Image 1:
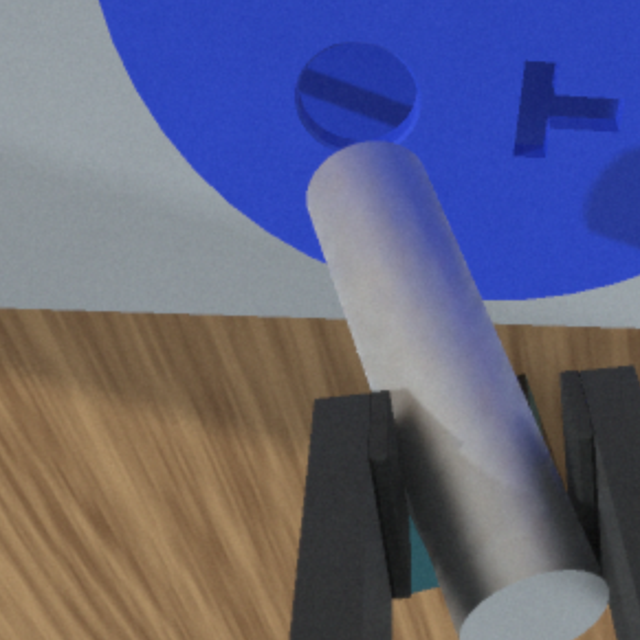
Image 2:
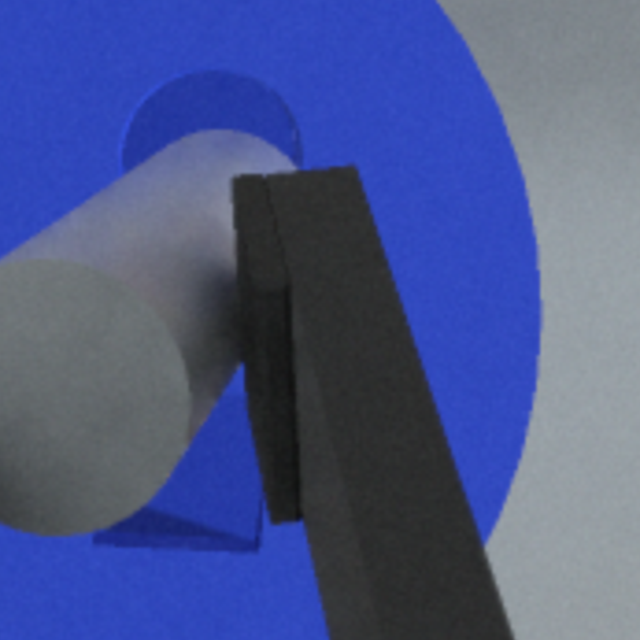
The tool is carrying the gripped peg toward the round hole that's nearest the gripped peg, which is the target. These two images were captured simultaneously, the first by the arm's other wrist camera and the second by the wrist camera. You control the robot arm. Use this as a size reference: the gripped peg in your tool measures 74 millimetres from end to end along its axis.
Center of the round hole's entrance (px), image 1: (358, 100)
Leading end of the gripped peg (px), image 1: (367, 192)
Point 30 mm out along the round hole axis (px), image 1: (361, 212)
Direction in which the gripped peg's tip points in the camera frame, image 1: [-0.32, -0.77, 0.55]
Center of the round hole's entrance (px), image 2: (210, 159)
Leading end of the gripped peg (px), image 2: (221, 223)
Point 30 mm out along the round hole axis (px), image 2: (236, 235)
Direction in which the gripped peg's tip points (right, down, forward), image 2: [0.16, -0.23, 0.96]
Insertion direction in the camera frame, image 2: [-0.07, -0.34, 0.94]
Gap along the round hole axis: 25.3 mm
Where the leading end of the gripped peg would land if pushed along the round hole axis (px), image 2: (201, 159)
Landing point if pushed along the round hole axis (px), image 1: (364, 100)
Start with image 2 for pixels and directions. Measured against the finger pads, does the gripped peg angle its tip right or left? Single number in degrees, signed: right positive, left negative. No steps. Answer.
12.4
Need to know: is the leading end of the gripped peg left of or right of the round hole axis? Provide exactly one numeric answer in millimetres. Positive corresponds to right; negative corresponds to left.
-1.0
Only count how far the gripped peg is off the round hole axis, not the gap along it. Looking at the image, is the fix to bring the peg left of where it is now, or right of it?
The fix is to bring it right.
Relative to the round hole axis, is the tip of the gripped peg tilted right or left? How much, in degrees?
13.1 degrees right
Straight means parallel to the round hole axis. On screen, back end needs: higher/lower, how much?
Lower, 6.5°
